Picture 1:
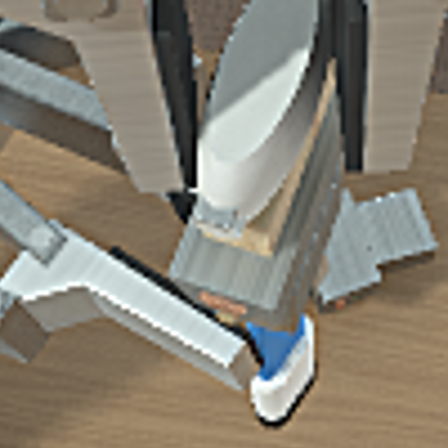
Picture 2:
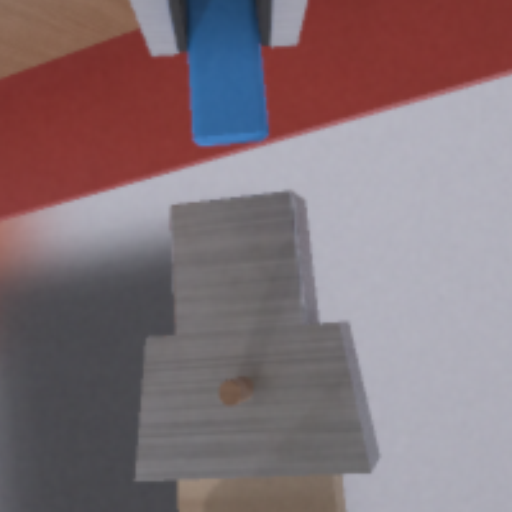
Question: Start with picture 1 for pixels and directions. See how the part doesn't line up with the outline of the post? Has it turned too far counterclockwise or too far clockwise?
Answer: counterclockwise
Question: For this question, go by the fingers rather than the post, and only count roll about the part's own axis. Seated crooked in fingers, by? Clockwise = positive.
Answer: +24.5°
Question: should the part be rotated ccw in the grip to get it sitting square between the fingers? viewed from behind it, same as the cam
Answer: yes
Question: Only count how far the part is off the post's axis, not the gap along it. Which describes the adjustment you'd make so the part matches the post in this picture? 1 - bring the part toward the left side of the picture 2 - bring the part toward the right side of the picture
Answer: 1
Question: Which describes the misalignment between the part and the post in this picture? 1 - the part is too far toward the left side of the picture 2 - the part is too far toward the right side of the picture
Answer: 2
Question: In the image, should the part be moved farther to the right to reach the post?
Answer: No
